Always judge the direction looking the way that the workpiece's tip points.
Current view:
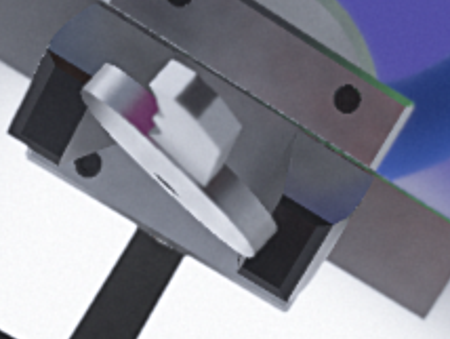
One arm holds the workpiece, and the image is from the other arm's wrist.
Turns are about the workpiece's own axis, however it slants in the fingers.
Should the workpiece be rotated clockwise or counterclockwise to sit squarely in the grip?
Clockwise

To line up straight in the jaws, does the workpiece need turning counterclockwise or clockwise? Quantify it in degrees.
Clockwise, 12.3 degrees
